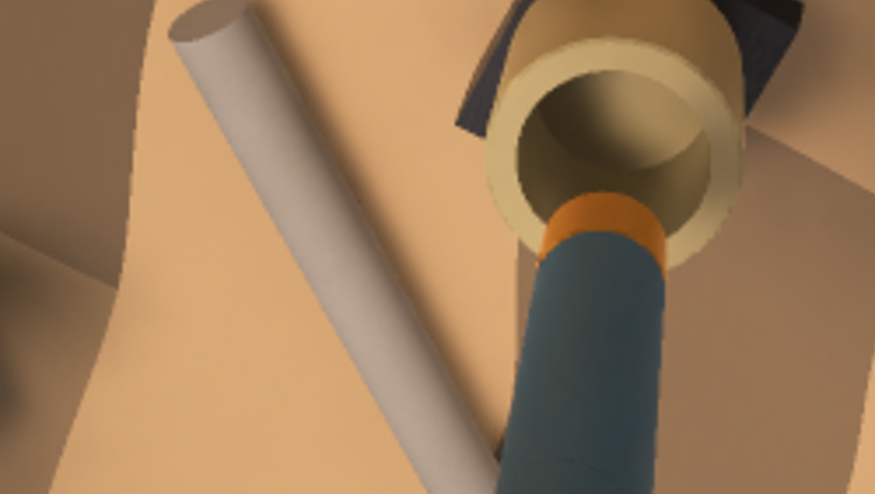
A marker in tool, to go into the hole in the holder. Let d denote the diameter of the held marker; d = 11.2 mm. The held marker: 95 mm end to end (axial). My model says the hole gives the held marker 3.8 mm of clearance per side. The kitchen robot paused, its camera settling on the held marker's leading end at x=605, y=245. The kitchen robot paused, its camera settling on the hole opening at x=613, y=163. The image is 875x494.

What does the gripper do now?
It's lined up and straight, so push it straight in.
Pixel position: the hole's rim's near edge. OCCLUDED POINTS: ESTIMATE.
x=625, y=71
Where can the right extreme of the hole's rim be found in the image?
x=710, y=175
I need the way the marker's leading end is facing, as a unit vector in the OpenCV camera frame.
[0.01, -0.43, 0.90]
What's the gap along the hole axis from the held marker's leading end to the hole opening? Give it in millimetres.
17.0 mm
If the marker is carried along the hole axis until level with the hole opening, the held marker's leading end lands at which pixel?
x=614, y=173
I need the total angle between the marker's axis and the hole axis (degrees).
0°
